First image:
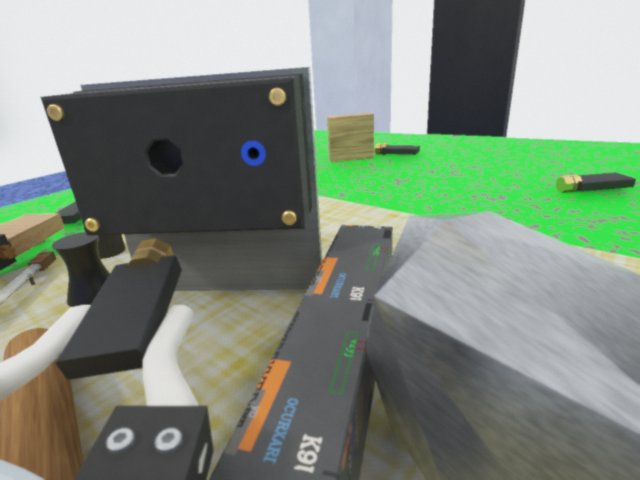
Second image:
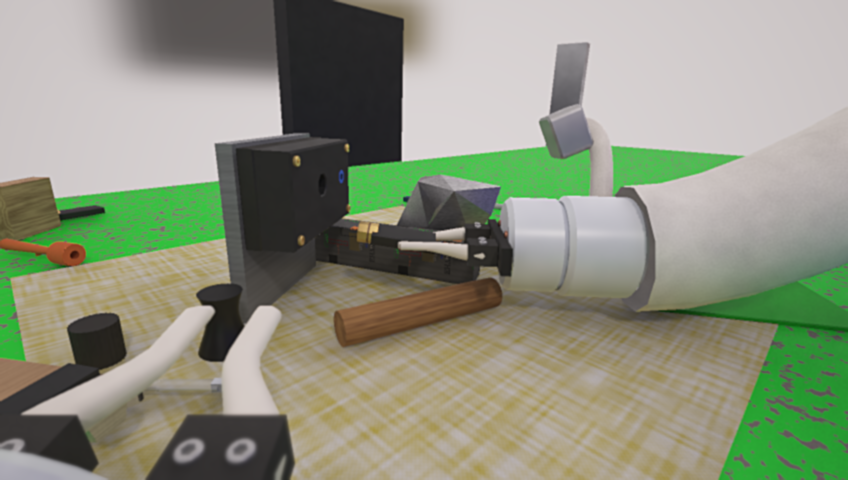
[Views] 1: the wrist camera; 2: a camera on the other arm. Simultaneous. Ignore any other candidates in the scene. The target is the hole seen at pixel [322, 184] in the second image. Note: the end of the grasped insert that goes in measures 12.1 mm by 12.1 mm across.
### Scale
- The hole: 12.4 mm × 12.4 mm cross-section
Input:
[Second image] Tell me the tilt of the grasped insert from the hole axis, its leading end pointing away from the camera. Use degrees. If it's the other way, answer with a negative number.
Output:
-10
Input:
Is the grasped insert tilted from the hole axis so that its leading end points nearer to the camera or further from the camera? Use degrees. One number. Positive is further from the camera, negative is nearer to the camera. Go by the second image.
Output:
-10
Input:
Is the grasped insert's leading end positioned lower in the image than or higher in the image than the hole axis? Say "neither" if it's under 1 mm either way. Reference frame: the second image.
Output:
Lower
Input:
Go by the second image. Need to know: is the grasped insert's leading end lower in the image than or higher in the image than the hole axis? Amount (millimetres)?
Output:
Lower, 27 mm
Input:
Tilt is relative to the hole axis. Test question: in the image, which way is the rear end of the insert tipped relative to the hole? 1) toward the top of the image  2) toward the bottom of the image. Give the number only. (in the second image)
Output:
2
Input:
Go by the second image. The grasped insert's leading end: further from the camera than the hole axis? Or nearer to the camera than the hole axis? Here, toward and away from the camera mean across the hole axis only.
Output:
Further
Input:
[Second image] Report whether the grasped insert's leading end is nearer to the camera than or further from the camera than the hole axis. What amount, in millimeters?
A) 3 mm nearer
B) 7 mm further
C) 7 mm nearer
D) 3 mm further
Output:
B
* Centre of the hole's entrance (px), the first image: [164, 158]
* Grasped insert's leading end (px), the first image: [155, 253]
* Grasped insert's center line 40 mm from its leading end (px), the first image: [114, 338]
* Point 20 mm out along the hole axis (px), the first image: [137, 172]
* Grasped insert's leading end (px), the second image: [358, 231]
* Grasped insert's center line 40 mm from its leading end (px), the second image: [421, 241]
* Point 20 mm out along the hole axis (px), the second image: [354, 186]
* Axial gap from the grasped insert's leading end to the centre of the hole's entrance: 22 mm
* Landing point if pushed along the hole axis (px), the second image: [324, 228]
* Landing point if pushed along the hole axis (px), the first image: [180, 228]
